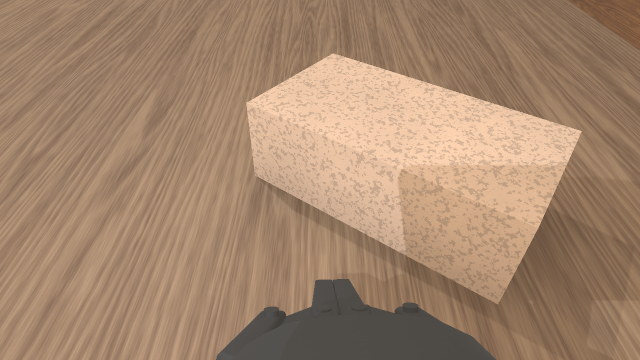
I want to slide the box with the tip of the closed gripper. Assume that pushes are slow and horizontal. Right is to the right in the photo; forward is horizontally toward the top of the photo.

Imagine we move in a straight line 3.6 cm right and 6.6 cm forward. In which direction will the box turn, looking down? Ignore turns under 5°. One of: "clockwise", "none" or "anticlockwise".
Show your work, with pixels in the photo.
The push goes from (332, 304) to (400, 190).
In the photo, it goes mostly up.
The center of mass is at (400, 155). Projected to the push's height, it's at (398, 167).
The push's line passes right of the center of mass.
Pushing up, right of the center of mass, turns it counterclockwise.
Answer: anticlockwise
